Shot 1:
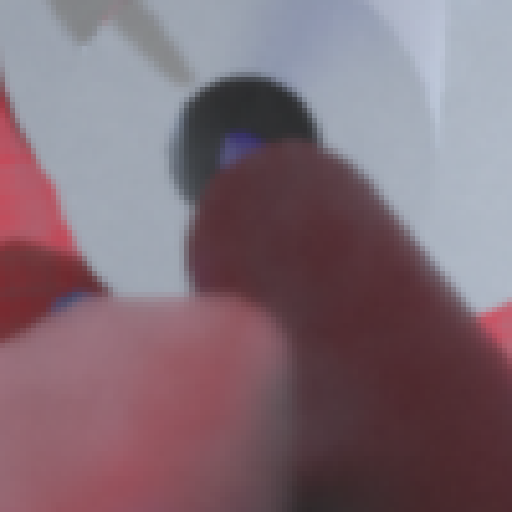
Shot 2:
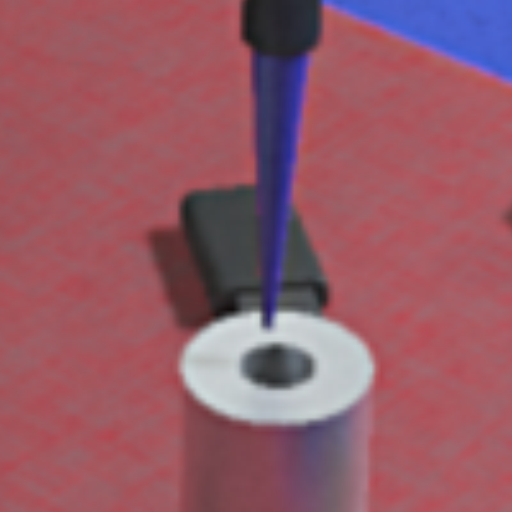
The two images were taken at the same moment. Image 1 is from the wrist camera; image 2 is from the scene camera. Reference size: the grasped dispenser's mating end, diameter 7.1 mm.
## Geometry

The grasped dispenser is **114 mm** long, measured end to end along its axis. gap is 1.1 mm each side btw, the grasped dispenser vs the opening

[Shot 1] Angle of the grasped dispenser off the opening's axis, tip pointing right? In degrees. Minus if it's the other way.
-6

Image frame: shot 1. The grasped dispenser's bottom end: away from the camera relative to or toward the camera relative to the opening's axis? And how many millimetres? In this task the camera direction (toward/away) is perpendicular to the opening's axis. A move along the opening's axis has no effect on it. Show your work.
Shot 1: tip at (237, 144), opening at (245, 152)
Shot 2: tip at (267, 327), opening at (277, 366)
Let g be the gap along the axis, d the offset away from shot 1's camera, and s the offset to the right in shot 1
s ≈ -0.6 mm
In shot 1 it looks -0.3 mm out along the axis: 0.27 g + 0.96 d + 0.01 s = -0.3
In shot 2 it looks 4.6 mm out along the axis: 0.81 g - 0.52 d + 0.26 s = 4.6
Solving: g = 4.8 mm, d = -1.7 mm
=> 1.7 mm toward

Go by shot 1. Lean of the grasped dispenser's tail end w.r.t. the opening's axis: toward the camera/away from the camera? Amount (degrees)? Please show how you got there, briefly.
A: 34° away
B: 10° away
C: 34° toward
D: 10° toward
Tip at (237, 144)
50 mm back along its center line: (316, 304)
If it were straight, that would be at (120, 480)
The difference has a component of 219.7 px toward the camera
At about 24.95 px/mm, that's 219.7 / 24.95 = 8.8 mm
Its tail end leans asin(8.8 / 50) = 10° that way, so its tip points away from the camera
=> D
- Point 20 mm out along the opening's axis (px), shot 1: (210, 255)
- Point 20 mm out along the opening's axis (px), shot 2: (281, 227)
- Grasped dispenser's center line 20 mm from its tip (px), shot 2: (274, 171)
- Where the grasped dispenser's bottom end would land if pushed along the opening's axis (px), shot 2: (267, 360)
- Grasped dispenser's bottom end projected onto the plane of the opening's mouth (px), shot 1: (244, 122)
